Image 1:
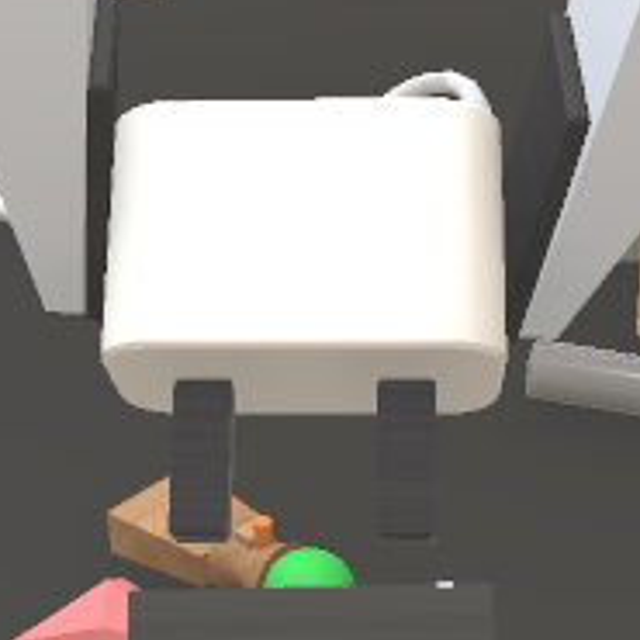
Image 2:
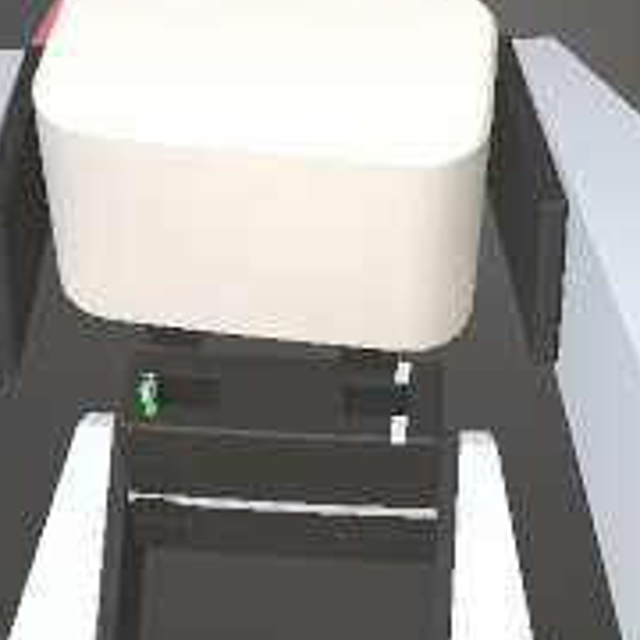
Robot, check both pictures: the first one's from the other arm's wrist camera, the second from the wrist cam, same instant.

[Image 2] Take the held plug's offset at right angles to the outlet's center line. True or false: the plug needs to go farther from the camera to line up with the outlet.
False
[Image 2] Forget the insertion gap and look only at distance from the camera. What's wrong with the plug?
Too far from the camera.
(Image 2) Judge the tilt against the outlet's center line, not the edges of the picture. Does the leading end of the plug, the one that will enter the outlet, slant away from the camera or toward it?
away
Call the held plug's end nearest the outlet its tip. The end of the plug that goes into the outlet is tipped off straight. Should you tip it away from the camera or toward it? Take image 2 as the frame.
toward
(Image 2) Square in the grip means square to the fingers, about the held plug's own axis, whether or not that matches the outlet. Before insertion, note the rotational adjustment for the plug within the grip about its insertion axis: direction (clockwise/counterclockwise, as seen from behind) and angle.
Counterclockwise, 9°
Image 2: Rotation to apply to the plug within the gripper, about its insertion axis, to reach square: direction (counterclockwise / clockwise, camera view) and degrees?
counterclockwise, 9°
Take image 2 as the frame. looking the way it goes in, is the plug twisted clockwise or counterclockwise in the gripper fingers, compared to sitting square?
clockwise
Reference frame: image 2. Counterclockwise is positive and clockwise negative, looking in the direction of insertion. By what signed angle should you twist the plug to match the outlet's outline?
+3°
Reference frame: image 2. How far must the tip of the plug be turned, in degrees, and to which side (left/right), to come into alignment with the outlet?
2 degrees, right
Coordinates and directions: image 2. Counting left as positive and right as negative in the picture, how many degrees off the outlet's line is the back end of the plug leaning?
-2°
